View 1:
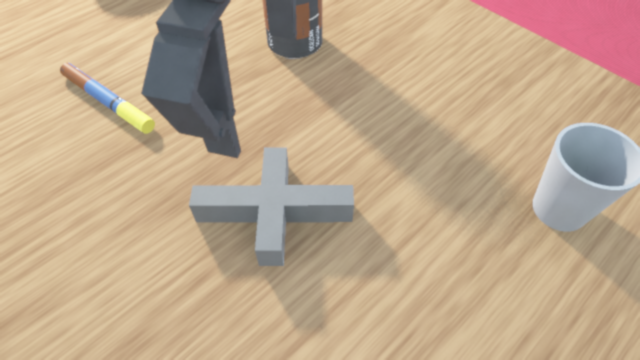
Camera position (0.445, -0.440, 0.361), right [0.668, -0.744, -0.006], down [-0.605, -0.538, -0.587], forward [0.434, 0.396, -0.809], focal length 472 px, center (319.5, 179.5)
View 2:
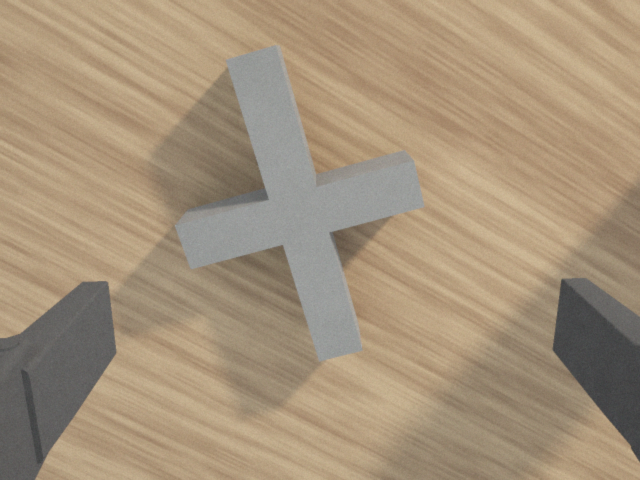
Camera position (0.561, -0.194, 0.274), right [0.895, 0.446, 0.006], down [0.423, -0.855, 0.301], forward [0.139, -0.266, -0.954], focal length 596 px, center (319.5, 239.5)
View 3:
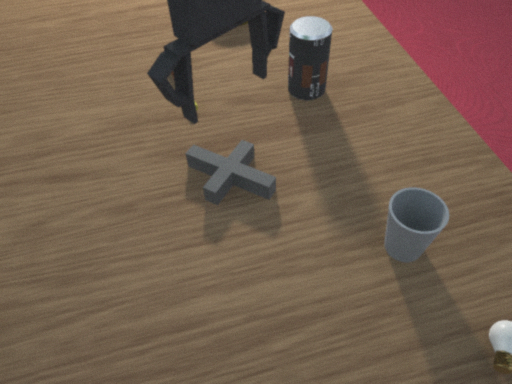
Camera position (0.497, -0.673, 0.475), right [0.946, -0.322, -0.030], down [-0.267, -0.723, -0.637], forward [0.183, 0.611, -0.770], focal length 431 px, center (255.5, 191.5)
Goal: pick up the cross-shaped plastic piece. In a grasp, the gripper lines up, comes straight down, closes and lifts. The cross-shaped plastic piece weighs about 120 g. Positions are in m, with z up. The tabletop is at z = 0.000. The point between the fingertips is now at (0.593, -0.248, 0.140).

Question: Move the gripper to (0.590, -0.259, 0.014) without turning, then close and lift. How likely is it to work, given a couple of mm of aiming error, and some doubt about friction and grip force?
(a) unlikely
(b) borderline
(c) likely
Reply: a

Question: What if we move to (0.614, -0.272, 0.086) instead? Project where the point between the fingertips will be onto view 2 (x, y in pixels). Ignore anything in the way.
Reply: (352, 331)

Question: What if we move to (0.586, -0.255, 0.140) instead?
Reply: (296, 329)

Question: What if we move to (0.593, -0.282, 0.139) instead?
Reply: (276, 421)

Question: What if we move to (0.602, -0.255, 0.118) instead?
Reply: (348, 318)

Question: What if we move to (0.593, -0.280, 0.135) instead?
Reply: (280, 407)

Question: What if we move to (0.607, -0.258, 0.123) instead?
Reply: (361, 340)

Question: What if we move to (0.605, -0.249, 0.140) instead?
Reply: (375, 336)

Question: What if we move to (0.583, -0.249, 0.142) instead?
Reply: (296, 308)
